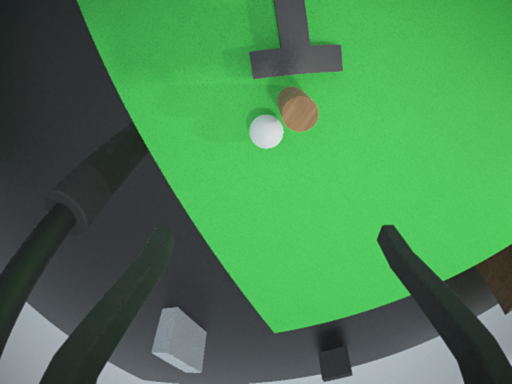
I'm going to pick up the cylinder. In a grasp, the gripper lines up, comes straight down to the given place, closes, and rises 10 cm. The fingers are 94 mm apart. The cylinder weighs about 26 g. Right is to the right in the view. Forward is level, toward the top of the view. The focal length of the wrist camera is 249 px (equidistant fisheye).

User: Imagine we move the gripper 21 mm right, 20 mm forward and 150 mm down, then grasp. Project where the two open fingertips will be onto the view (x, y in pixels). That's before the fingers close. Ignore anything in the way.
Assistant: [239, 106] and [338, 109]

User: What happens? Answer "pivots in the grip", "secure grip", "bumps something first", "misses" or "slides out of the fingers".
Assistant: secure grip
